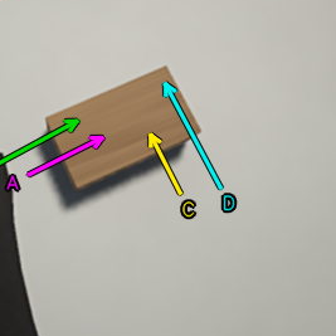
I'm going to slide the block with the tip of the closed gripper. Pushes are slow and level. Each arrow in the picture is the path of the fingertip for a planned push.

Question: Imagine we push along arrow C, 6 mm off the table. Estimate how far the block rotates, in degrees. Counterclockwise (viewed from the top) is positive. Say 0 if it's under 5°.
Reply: 15
